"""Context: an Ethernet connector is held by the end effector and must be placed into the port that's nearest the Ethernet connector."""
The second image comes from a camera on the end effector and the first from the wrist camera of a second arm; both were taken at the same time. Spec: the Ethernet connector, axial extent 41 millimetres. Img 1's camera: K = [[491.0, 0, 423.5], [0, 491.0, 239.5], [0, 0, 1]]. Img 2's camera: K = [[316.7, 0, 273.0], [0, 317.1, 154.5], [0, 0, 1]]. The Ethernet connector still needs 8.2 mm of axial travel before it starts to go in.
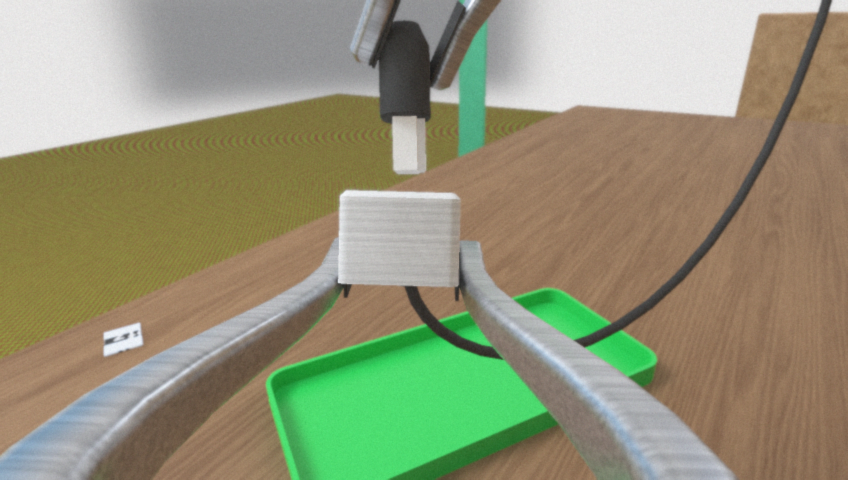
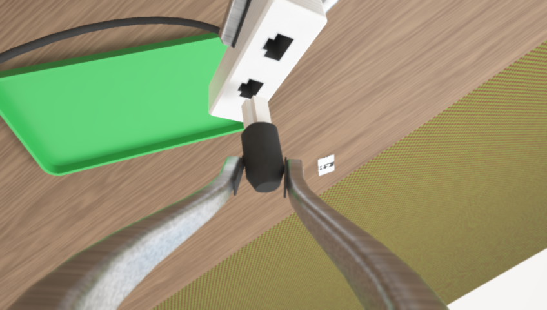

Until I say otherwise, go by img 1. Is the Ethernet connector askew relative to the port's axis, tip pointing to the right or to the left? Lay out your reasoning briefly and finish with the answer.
Tip at (406, 172)
30 mm back along its center line: (404, 66)
If it were straight, that would be at (409, 66)
The difference has a component of 4.9 px to the left
At about 3.52 px/mm, that's 4.9 / 3.52 = 1.4 mm
Its rear end leans asin(1.4 / 30) = 3° that way, so its tip points to the right
Final answer: Right
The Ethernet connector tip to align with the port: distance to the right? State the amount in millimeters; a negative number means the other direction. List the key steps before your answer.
Tip at (406, 172), port at (409, 200)
Gap along the axis ≈ 8.2 mm
Pushed straight in, it lands at (406, 200)
Its miss has a component of 3.5 px to the left
Scale that way ≈ 3.48 px/mm
Offset = 3.5 / 3.48 = 1.0 mm
Final answer: 1.0
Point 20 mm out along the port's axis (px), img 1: (411, 130)
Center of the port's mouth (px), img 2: (251, 89)
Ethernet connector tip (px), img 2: (254, 104)
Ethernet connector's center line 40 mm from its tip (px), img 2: (267, 185)
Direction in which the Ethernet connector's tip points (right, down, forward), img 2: [-0.15, -0.86, 0.48]
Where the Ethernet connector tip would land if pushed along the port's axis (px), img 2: (253, 90)
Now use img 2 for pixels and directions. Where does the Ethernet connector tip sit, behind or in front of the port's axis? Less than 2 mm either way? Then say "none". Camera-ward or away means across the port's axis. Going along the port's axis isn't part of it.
none
